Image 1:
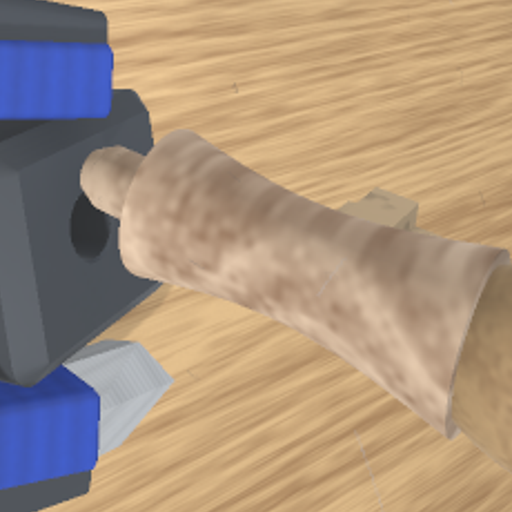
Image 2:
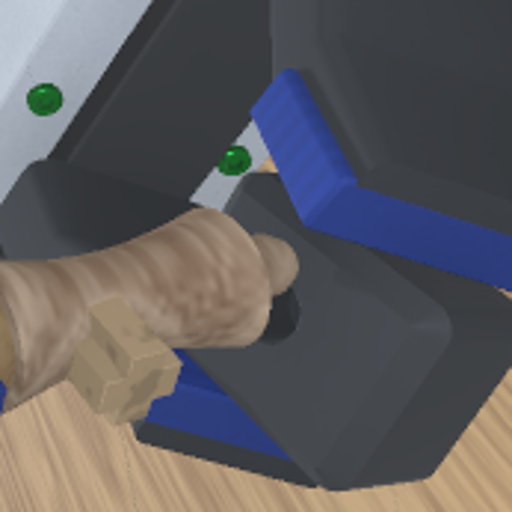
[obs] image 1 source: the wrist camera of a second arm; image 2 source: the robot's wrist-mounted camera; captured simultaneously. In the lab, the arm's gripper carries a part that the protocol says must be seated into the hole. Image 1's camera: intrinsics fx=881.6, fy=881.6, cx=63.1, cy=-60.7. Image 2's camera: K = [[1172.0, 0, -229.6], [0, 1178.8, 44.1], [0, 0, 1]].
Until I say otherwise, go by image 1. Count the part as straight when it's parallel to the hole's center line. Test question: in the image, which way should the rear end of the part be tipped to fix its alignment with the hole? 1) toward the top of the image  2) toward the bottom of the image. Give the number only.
1

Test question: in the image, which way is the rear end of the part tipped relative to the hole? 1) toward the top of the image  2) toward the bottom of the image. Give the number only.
2

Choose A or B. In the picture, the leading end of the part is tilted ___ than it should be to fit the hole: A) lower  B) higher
B

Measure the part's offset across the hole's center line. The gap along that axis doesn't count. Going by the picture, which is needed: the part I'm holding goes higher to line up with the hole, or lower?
lower

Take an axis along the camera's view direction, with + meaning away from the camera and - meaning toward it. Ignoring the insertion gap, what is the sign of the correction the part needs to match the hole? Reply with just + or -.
+

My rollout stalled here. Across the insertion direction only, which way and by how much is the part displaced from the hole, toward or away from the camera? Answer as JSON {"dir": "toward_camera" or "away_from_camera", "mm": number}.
{"dir": "toward_camera", "mm": 2.4}
